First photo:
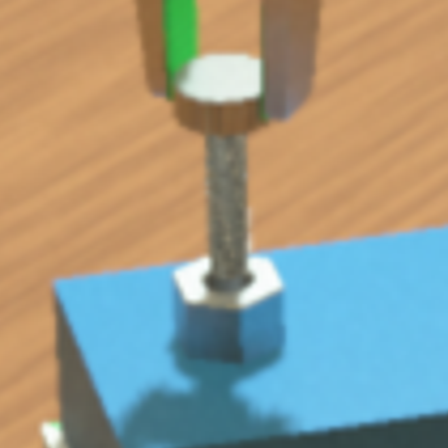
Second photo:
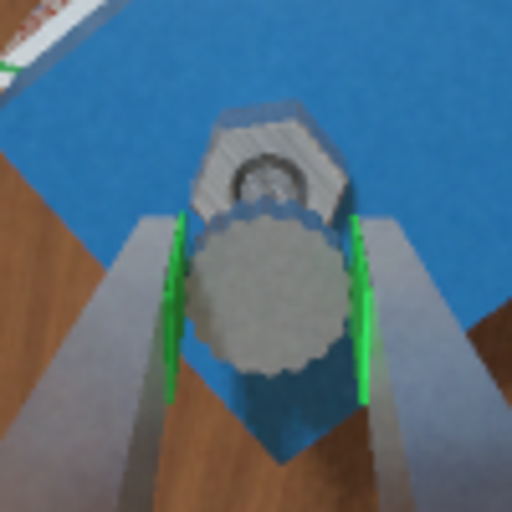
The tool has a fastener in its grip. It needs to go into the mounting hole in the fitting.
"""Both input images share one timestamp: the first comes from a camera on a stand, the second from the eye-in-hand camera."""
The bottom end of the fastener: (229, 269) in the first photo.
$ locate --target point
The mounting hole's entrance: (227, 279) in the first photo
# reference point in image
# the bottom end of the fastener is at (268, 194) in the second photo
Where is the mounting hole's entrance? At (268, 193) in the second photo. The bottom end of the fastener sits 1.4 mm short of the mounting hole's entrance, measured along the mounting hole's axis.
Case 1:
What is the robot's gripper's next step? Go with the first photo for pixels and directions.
It's lined up and straight, so push it straight in.
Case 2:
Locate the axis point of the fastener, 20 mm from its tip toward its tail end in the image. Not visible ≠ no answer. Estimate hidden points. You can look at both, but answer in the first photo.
(225, 145)
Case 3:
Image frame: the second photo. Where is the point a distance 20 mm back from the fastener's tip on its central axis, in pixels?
(268, 256)
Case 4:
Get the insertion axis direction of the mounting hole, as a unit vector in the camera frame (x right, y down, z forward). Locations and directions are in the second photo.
[0.01, -0.31, 0.95]
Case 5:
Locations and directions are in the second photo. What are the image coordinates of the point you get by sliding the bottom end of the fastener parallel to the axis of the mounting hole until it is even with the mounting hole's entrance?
(268, 190)
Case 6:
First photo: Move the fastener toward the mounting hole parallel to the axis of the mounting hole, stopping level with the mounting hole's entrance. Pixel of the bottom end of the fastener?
(229, 277)
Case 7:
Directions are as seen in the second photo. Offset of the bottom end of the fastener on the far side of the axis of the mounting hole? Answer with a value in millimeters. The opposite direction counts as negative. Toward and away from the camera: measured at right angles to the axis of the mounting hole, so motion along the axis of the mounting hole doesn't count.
-0.4
